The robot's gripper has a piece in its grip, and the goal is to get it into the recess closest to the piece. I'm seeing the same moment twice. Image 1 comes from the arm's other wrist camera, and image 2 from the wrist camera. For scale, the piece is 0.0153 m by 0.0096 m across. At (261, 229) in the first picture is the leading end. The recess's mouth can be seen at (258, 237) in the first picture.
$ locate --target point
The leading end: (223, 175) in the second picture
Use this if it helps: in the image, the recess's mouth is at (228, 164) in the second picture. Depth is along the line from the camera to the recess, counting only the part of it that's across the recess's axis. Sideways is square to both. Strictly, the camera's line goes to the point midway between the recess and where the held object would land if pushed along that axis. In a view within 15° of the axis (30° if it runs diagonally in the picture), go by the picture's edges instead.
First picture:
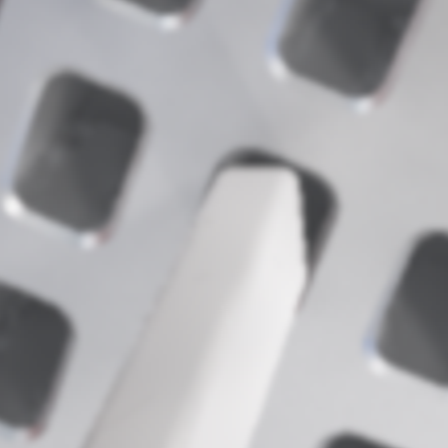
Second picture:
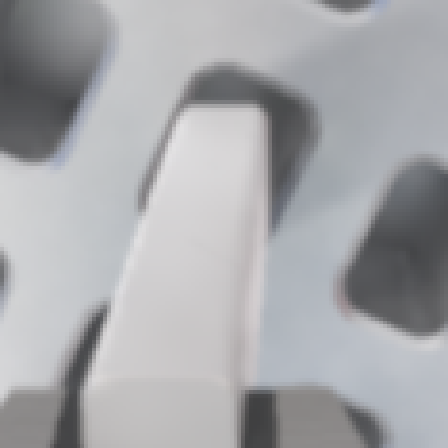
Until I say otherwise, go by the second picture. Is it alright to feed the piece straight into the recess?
No. Twist the piece 25 deg clockwise, as seen from its rear end. Then guide it straight in.
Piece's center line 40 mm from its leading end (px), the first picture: (190, 396)
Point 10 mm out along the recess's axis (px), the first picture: (241, 271)
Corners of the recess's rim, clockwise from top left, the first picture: (233, 145), (339, 191), (282, 326), (180, 282)
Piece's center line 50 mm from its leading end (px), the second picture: (195, 316)
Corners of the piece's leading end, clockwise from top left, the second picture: (177, 105), (268, 105), (267, 244), (179, 243)
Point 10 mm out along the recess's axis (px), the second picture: (225, 188)
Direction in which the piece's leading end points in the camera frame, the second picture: [0.00, -0.44, 0.90]
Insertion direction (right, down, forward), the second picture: [-0.01, -0.46, 0.89]
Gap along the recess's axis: 0 mm
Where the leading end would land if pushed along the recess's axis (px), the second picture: (223, 174)
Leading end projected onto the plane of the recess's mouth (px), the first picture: (261, 228)
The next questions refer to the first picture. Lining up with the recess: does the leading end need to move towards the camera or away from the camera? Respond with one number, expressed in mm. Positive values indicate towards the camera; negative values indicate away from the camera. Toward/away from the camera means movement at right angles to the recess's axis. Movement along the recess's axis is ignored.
-1
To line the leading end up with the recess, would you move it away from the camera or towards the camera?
Away
